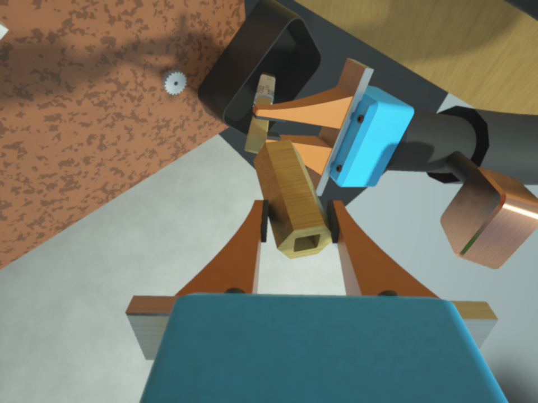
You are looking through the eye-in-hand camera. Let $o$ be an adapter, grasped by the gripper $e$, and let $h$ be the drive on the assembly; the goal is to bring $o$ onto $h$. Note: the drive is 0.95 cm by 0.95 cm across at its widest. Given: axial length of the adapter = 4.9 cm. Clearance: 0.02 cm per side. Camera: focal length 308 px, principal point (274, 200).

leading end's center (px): (276, 157)
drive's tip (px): (255, 145)
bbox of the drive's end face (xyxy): [245, 136, 264, 154]
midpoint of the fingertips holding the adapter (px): (297, 206)
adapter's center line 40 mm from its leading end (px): (299, 223)
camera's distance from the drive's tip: 15.6 cm
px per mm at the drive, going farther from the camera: 1.9
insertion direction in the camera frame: [0.02, -0.56, 0.83]
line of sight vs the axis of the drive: 24 degrees
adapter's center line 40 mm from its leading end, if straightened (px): (275, 204)
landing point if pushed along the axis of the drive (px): (277, 150)
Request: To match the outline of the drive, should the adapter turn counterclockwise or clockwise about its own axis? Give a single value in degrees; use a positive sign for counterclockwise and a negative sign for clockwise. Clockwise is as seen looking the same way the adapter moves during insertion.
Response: -15
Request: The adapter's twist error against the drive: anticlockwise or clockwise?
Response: The twist error is anticlockwise.
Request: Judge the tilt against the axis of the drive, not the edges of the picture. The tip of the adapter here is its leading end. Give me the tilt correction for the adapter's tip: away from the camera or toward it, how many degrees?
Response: Away from the camera, 15°
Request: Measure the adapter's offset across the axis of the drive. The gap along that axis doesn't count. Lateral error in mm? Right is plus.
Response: 11.1 mm
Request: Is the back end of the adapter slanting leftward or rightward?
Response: It slants rightward.
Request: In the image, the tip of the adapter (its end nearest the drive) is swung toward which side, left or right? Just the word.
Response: left
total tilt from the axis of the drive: 22 degrees
